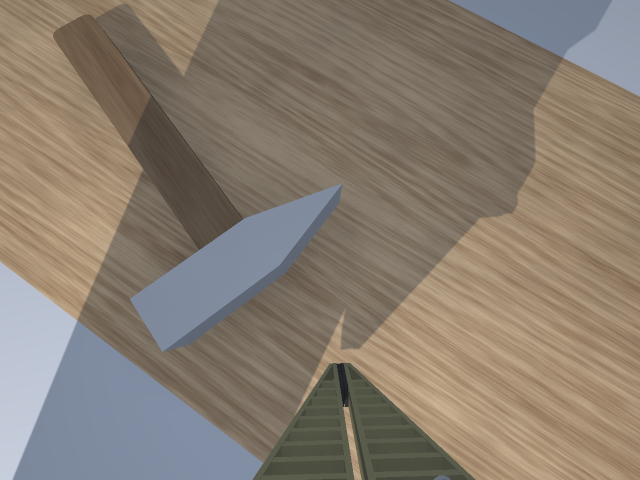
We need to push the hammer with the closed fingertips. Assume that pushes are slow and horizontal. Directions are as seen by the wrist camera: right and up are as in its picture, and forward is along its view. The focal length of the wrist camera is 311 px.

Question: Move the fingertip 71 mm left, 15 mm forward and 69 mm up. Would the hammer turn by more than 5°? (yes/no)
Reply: no

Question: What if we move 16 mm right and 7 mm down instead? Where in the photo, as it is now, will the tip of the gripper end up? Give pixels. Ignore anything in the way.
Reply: [371, 386]

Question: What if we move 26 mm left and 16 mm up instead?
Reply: [288, 340]

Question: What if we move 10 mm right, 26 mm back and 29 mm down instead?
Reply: [367, 465]
